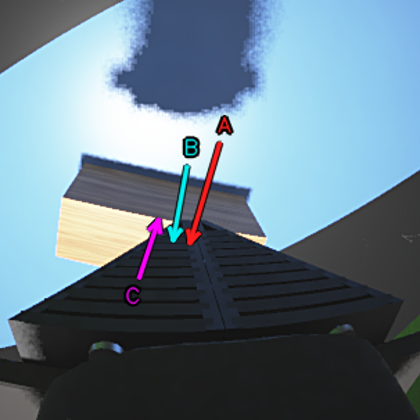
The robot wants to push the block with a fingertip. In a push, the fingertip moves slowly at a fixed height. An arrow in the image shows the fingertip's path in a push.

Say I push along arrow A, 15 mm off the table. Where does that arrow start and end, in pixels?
From [219, 143] to [190, 242]

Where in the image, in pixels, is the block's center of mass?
[159, 224]

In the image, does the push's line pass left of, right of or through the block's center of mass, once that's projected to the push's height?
Right of it

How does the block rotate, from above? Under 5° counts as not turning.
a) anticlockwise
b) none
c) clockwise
c
